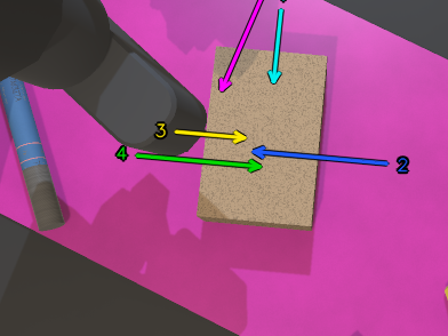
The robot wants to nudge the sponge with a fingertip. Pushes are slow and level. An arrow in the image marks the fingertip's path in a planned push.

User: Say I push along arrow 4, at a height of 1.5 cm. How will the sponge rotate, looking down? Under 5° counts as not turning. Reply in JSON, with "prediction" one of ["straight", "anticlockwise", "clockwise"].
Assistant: {"prediction": "anticlockwise"}
